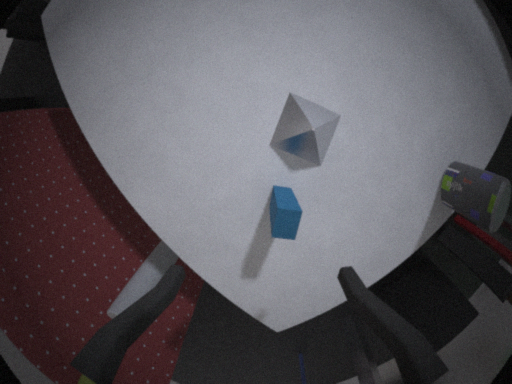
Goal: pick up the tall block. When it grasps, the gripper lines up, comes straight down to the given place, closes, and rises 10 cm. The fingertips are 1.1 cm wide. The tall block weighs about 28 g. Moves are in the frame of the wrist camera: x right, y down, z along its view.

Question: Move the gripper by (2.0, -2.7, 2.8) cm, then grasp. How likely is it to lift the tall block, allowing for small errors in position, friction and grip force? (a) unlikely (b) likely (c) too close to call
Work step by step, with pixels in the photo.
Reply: Open fingertips: (219, 227) and (349, 226)
Their height above the table: 6.5 cm
Way in: clear.
Between the pads: nothing. They close 0.3 cm short of it.
Answer: a
